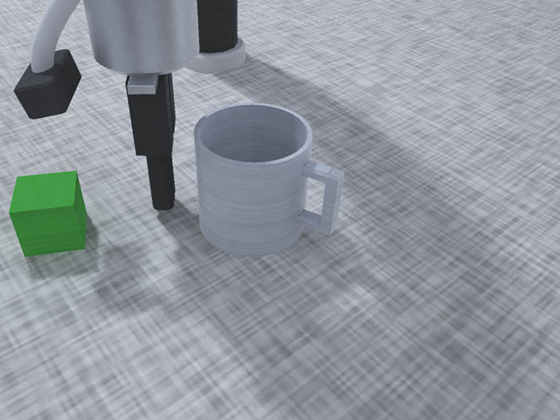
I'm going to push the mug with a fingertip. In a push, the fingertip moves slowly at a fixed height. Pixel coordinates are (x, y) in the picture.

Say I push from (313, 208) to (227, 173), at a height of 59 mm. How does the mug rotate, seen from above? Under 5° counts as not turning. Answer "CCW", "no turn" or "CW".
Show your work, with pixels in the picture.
In the picture, it goes mostly left.
The center of mass is at (259, 188). Projected to the push's height, it's at (259, 162).
The push's line passes below the center of mass.
Pushing left, below the center of mass, turns it clockwise.
Answer: CW
